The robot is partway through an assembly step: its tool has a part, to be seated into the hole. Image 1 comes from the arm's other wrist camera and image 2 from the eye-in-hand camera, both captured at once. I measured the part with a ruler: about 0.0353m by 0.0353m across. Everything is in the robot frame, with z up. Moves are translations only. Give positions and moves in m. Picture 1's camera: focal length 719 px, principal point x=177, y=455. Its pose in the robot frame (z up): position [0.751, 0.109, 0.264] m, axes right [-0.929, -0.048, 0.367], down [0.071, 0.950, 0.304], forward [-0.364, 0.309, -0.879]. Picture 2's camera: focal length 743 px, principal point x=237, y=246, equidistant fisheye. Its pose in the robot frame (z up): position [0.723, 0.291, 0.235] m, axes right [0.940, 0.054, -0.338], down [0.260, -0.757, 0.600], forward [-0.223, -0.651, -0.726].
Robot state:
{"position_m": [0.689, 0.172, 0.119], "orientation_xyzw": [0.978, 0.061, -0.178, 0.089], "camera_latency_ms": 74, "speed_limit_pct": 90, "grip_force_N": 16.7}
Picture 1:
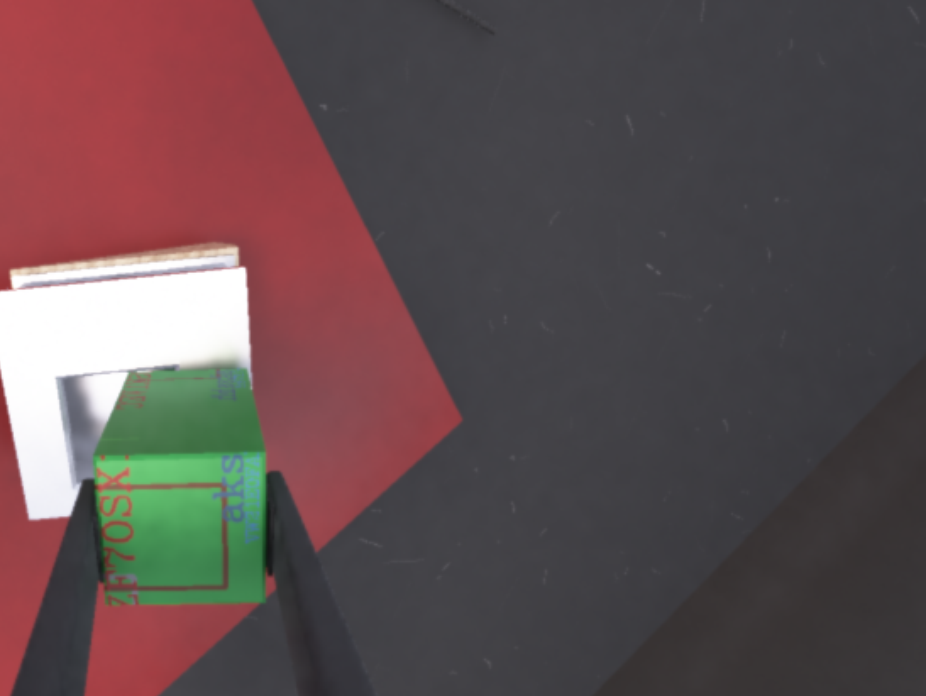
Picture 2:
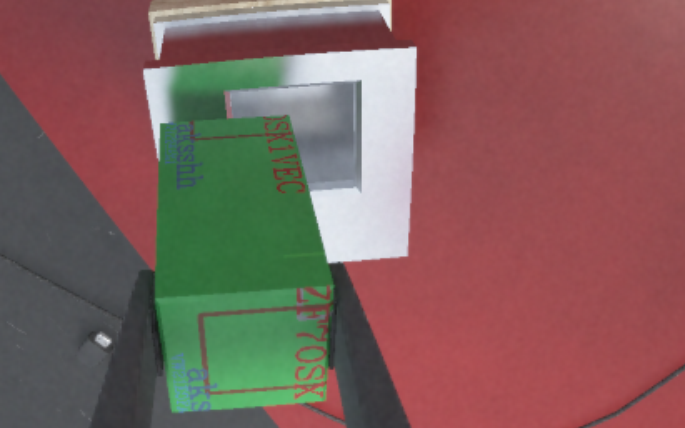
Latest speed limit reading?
90%

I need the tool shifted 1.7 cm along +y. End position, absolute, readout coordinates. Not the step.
[0.689, 0.189, 0.119]
